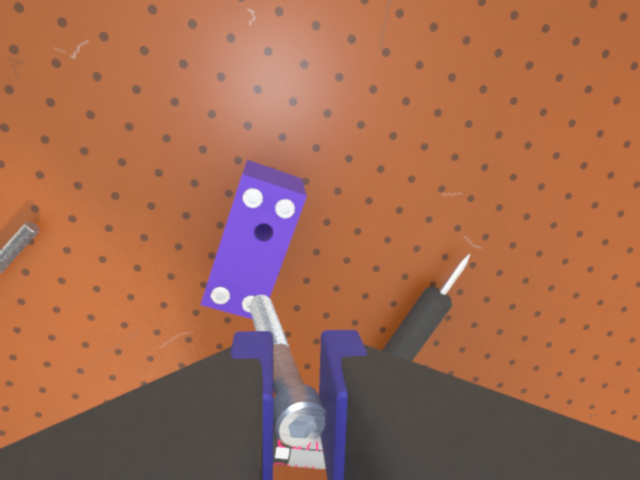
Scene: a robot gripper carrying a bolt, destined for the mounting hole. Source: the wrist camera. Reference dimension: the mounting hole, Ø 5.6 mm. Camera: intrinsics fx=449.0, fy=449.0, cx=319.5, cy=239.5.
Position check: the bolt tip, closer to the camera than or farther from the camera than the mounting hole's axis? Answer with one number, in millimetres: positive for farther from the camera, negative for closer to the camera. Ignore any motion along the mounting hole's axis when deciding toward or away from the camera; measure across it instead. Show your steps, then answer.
Tip at (260, 304), mounting hole at (263, 232)
Gap along the axis ≈ 39.3 mm
Pushed straight in, it lands at (263, 244)
Its miss has a component of 11.2 px farther from the camera
Scale that way ≈ 3.15 px/mm
Offset = 11.2 / 3.15 = 3.6 mm
So: 3.6

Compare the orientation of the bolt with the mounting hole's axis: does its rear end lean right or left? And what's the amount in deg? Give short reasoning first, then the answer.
Tip at (260, 304)
30 mm back along its center line: (290, 390)
If it were straight, that would be at (255, 393)
The difference has a component of 34.8 px right
At about 6.36 px/mm, that's 34.8 / 6.36 = 5.5 mm
Its rear end leans asin(5.5 / 30) = 11° that way, so its tip points left
So: 11 degrees right
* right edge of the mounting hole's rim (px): (273, 233)
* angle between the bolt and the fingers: 13 degrees
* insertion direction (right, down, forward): [-0.10, -0.33, 0.94]
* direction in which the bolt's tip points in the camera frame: [-0.28, -0.33, 0.90]
